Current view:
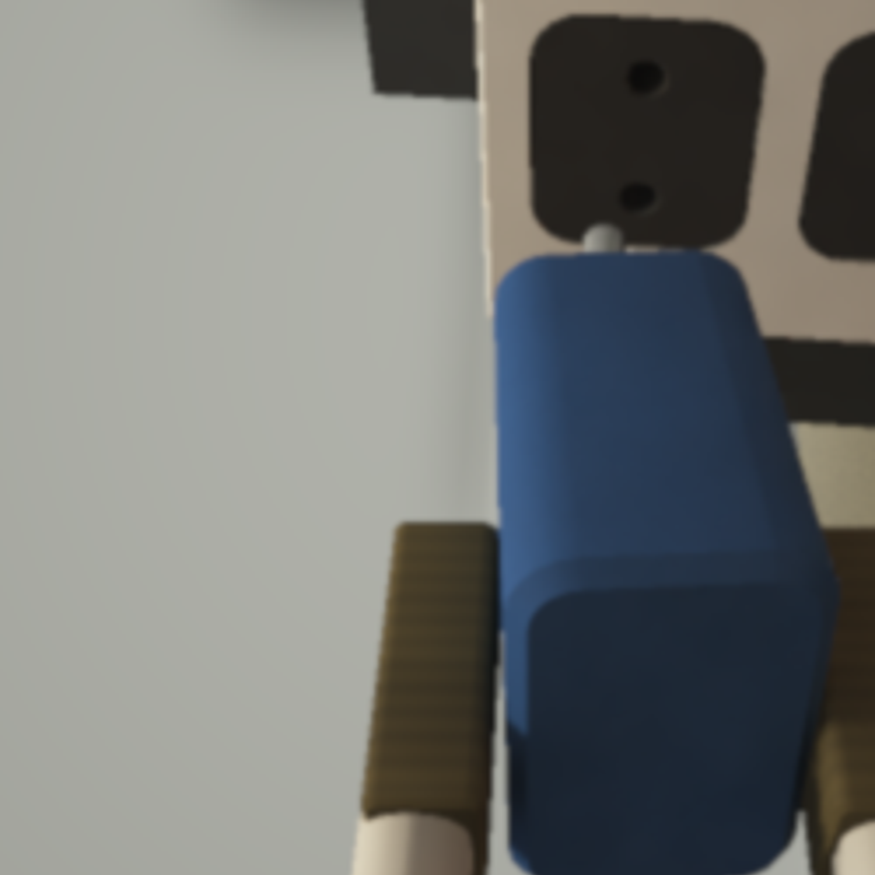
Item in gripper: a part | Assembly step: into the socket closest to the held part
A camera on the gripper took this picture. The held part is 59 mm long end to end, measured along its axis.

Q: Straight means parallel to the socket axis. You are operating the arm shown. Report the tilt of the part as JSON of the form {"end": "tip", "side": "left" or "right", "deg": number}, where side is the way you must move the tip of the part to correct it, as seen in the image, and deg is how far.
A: {"end": "tip", "side": "right", "deg": 8}

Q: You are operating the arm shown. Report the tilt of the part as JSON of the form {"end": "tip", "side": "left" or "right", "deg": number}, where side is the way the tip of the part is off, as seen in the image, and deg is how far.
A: {"end": "tip", "side": "left", "deg": 8}

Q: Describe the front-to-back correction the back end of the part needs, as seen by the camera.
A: Leaning away from the camera

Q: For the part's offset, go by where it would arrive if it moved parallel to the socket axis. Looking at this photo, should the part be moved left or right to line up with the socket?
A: It should be moved right.

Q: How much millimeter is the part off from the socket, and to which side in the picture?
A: 3.3 mm to the left
